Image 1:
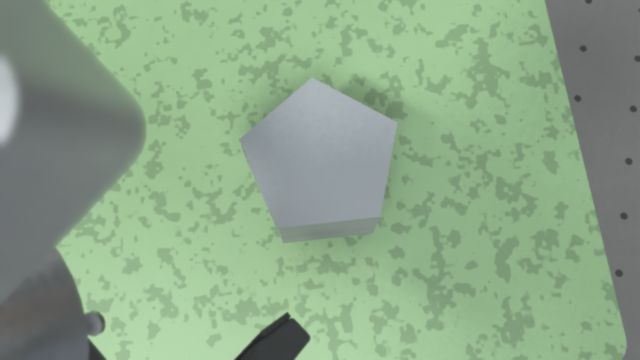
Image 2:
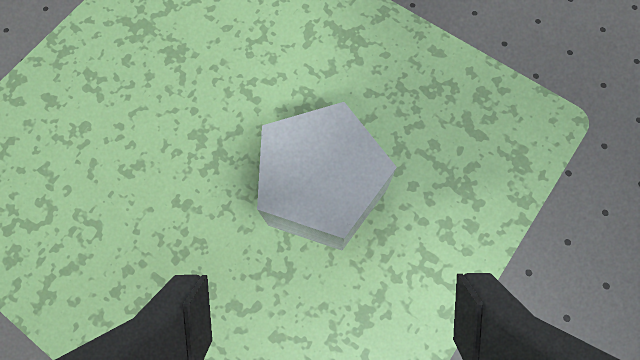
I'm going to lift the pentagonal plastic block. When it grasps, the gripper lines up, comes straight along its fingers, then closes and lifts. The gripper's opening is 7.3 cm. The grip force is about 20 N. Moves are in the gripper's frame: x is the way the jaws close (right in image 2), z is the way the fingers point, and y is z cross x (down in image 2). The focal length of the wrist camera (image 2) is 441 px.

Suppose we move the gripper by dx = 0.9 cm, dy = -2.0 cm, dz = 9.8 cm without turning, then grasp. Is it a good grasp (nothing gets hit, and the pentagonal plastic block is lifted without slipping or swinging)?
No.
